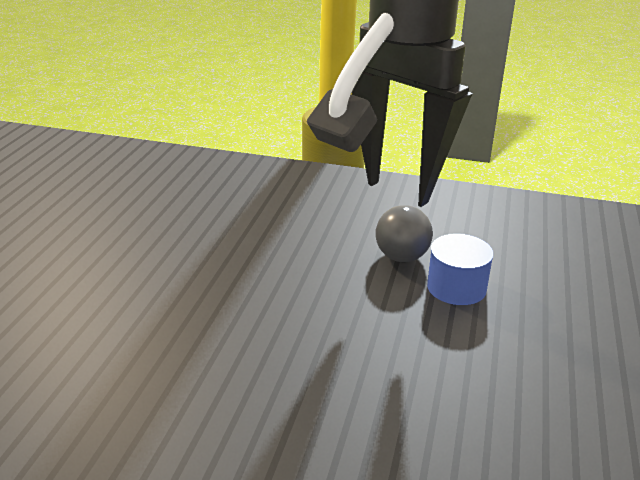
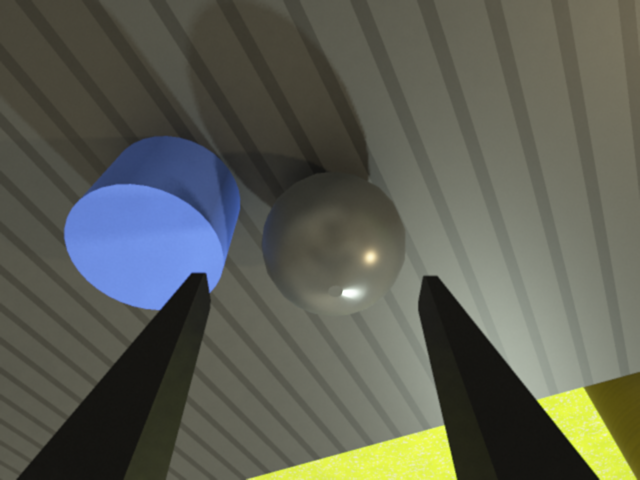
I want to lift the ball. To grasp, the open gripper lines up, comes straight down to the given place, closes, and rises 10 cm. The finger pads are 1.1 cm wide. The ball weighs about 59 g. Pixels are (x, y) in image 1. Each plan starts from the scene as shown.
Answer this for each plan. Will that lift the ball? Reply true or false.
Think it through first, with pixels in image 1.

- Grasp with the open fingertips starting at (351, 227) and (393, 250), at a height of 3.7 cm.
Way in: clear.
Between the pads: nothing. They close 0.8 cm to the side of it.
Answer: false

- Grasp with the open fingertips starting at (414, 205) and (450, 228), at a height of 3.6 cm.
Way in: clear.
Between the pads: nothing. They close 0.4 cm to the side of it.
Answer: false
